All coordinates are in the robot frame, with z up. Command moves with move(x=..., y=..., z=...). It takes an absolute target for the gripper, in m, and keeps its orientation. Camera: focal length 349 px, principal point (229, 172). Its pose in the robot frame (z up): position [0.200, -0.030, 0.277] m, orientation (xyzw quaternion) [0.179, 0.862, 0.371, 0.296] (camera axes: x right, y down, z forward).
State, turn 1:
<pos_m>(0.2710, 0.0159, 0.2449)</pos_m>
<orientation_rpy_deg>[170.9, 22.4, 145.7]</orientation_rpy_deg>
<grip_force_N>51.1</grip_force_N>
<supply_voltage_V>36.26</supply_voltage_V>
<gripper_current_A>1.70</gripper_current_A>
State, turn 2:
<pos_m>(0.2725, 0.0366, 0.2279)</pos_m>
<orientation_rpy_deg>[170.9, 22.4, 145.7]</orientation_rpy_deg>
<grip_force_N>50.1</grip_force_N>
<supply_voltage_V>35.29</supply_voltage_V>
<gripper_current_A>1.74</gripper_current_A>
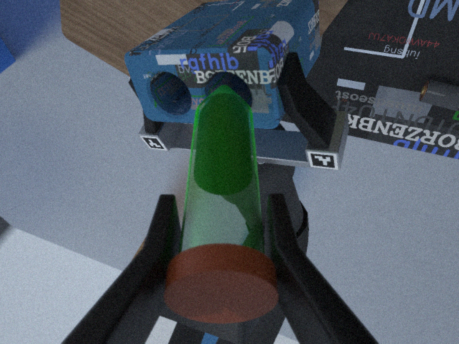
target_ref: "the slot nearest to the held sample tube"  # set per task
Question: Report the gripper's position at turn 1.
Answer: (0.2710, 0.0159, 0.2449)

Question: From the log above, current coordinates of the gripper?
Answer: (0.2725, 0.0366, 0.2279)

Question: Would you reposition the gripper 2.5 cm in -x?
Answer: move(x=0.2475, y=0.0366, z=0.2279)
